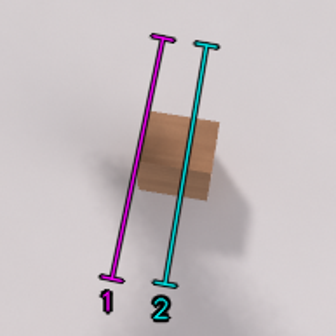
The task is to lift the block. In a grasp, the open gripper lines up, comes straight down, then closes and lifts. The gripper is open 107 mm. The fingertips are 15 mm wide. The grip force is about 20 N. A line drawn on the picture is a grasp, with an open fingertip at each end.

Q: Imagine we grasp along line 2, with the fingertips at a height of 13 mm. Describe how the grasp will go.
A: It's held firmly, and lifts cleanly.
